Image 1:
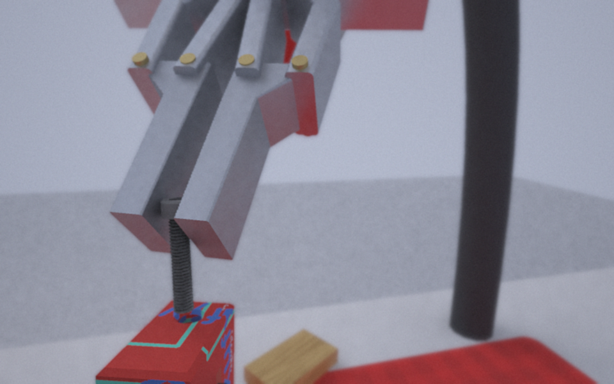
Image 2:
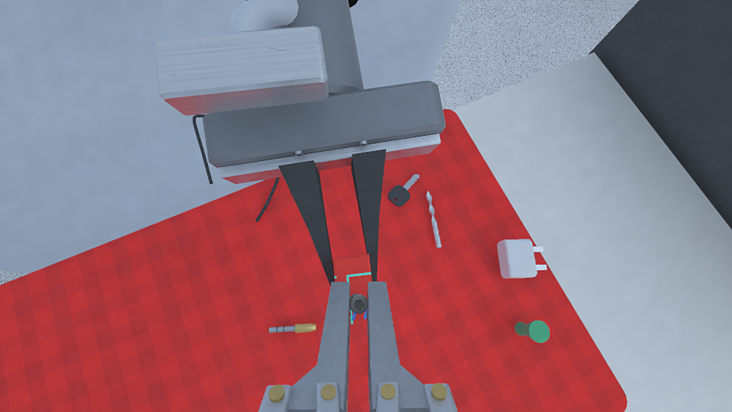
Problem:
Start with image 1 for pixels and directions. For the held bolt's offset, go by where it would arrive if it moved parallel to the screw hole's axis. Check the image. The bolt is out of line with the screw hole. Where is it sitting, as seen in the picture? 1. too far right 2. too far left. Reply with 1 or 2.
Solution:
2

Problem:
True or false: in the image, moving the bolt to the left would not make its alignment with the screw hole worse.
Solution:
False

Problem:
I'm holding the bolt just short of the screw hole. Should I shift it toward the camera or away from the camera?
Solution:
I should shift it away from the camera.

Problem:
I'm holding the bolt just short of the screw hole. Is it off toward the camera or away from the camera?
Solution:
It's off toward the camera.

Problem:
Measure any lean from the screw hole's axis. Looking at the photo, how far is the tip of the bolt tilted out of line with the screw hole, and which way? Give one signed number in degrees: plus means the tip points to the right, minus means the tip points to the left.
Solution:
2°
